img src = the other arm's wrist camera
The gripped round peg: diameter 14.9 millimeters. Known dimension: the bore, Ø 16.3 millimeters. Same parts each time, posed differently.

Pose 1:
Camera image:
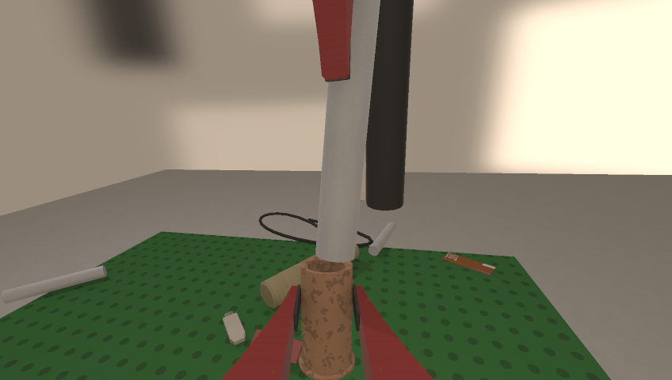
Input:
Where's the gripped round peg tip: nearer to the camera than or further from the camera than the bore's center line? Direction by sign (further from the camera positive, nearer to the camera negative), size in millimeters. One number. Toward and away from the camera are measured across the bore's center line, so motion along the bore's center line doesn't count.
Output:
-12.1

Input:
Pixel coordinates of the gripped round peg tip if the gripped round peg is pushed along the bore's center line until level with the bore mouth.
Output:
[335, 275]

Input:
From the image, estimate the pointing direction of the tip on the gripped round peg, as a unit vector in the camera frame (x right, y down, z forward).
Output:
[-0.08, 0.98, 0.18]

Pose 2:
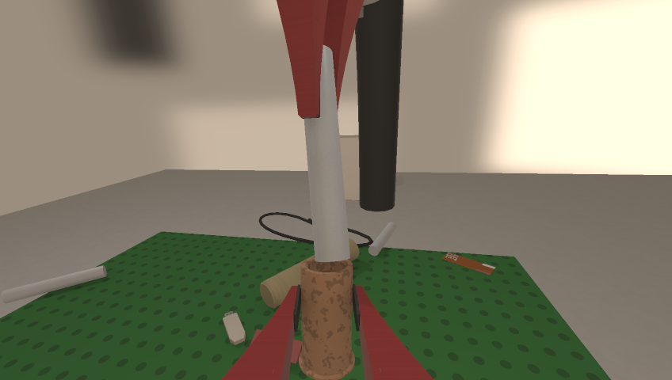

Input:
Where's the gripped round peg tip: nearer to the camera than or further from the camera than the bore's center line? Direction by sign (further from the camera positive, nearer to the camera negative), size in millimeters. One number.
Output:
-0.9

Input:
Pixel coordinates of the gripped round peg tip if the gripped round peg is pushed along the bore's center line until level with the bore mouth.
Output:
[332, 264]

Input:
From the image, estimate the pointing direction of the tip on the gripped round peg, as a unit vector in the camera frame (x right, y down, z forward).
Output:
[0.08, 0.99, -0.06]

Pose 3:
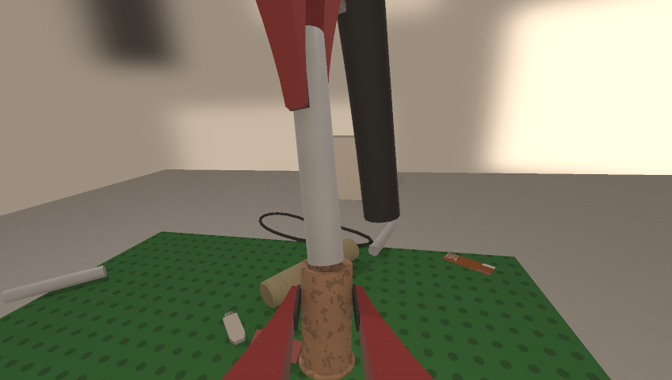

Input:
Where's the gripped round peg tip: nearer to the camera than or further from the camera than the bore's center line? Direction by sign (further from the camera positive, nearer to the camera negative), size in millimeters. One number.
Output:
-3.2

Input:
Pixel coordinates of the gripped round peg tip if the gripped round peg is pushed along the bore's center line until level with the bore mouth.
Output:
[325, 266]

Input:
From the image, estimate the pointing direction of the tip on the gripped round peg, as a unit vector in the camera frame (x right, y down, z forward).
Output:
[0.09, 0.99, 0.07]

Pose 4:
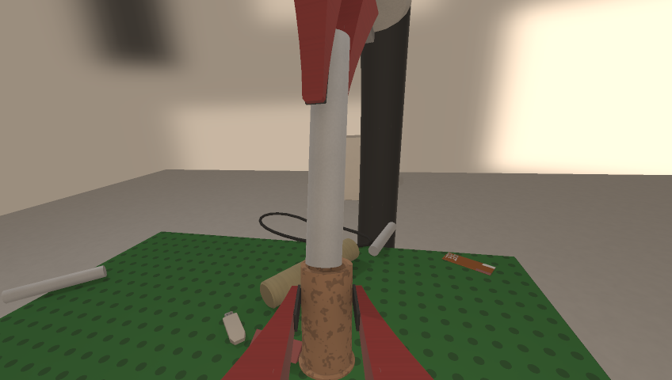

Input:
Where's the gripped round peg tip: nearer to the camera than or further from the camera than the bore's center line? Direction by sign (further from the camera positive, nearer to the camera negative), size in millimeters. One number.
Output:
-4.8

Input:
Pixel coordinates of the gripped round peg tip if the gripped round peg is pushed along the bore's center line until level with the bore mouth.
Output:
[323, 268]

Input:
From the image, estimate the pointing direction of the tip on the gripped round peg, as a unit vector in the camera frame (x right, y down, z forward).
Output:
[-0.03, 1.00, 0.03]

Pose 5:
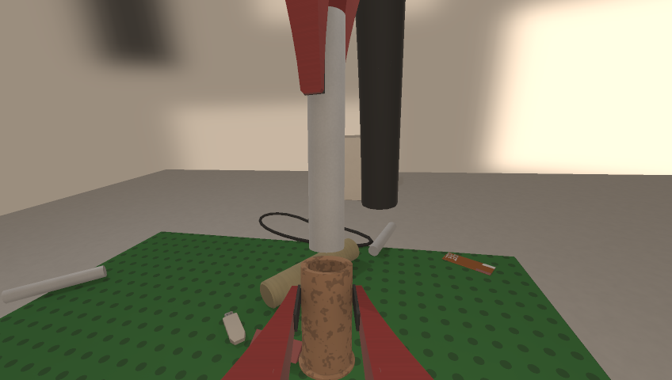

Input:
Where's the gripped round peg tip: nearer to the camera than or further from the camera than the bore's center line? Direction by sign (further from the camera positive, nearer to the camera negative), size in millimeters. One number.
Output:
0.0

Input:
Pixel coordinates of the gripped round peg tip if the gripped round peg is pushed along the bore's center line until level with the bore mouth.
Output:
[326, 264]

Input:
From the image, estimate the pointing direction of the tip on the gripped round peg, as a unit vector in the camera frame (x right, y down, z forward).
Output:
[0.00, 0.99, 0.14]
